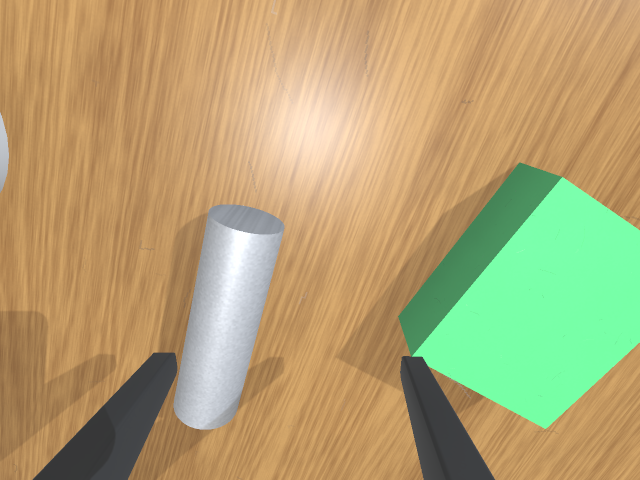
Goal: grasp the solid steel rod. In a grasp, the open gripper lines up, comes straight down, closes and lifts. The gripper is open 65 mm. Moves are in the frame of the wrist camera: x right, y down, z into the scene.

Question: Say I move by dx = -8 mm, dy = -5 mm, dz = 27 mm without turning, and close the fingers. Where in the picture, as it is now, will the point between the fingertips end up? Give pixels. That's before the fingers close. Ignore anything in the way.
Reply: (272, 326)

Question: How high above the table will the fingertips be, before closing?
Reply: 17 mm

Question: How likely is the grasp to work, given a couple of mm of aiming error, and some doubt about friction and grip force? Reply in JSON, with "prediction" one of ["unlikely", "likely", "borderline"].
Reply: {"prediction": "borderline"}

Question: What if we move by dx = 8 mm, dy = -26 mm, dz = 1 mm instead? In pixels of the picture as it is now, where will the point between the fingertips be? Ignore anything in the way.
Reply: (316, 274)
